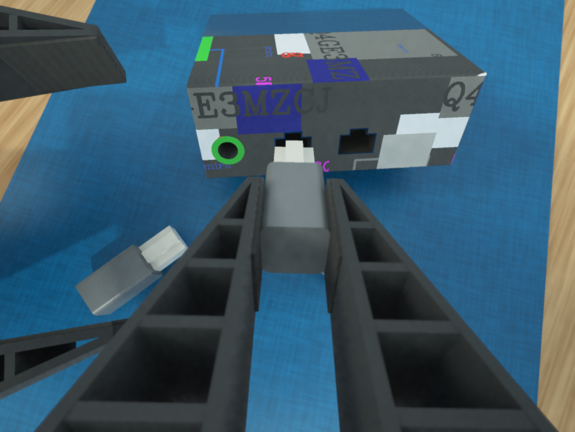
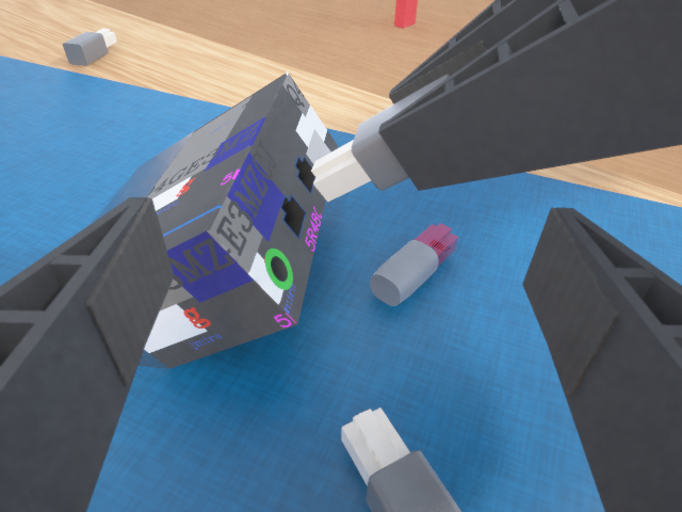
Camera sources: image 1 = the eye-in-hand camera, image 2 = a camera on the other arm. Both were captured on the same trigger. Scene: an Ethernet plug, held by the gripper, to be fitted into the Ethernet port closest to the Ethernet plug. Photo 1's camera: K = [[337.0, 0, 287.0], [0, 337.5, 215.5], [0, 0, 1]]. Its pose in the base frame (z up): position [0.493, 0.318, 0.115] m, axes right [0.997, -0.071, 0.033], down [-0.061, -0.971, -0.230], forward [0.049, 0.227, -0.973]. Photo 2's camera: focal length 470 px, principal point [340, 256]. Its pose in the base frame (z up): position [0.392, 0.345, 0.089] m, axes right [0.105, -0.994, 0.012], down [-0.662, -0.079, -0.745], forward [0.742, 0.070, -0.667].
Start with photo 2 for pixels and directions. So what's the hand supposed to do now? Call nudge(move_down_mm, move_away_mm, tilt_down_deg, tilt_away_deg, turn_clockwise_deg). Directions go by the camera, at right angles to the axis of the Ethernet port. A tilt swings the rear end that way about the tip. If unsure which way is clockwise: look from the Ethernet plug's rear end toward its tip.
nudge(5.3, 4.0, 1, 6, -2)
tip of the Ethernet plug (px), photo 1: [293, 156]
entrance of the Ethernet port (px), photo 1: [293, 147]
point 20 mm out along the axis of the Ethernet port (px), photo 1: [298, 182]
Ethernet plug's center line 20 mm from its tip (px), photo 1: [294, 194]
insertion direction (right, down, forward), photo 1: [-0.08, -0.69, 0.72]
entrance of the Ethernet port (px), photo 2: [294, 216]
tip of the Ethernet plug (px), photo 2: [324, 181]
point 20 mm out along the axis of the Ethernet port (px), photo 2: [351, 189]
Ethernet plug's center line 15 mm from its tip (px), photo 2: [369, 158]
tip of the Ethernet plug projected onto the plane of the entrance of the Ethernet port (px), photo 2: [281, 202]
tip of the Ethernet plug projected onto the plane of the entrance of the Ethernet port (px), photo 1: [289, 131]
